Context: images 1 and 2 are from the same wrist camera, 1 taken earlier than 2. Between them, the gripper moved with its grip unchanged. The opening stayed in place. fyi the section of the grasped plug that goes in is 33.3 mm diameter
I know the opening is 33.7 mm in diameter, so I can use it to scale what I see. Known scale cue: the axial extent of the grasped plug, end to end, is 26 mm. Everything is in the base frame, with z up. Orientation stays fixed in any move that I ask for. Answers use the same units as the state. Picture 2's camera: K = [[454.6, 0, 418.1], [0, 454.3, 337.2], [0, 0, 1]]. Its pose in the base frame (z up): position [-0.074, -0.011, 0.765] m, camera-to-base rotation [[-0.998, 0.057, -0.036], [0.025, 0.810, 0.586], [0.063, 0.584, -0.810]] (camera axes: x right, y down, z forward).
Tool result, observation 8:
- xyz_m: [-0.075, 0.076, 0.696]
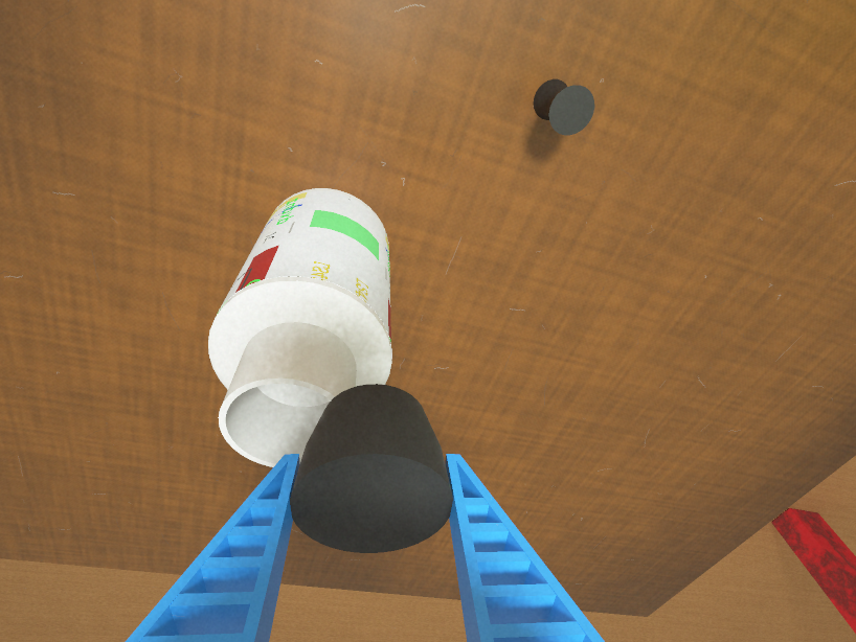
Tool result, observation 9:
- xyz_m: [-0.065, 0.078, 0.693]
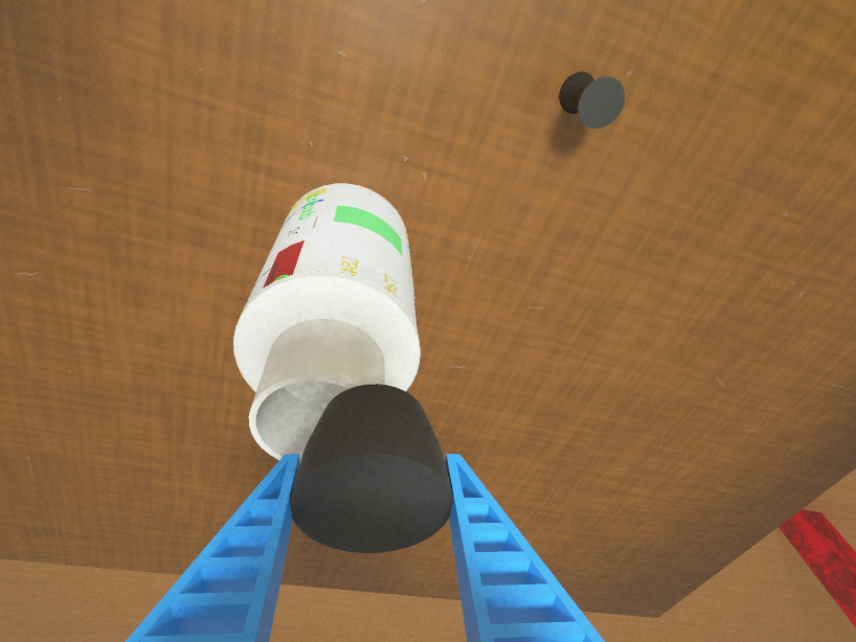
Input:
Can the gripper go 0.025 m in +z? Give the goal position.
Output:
[-0.065, 0.078, 0.718]
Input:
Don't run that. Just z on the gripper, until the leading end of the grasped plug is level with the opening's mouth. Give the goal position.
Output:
[-0.065, 0.078, 0.687]
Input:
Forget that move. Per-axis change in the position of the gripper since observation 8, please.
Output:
[0.010, 0.002, -0.003]
